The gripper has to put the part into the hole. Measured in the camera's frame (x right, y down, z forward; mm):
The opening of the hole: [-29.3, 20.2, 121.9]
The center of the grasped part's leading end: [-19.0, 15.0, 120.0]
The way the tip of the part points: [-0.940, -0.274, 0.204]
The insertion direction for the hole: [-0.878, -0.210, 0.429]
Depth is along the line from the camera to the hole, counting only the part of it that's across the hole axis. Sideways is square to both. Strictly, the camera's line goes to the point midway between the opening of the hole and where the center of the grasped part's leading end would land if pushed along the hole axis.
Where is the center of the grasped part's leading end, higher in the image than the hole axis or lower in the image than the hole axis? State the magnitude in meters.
higher, 0.0077 m
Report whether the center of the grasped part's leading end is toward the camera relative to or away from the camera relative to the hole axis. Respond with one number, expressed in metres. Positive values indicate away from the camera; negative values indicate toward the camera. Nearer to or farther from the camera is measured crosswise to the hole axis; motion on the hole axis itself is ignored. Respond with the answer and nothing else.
+0.0004
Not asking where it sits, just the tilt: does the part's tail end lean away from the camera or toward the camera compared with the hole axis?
away
